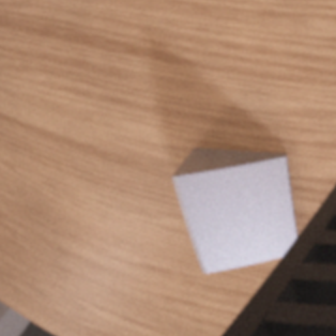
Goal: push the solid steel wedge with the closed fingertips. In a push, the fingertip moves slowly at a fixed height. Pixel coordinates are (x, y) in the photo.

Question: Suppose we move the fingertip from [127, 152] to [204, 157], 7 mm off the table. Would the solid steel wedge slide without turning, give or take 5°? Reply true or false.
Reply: false
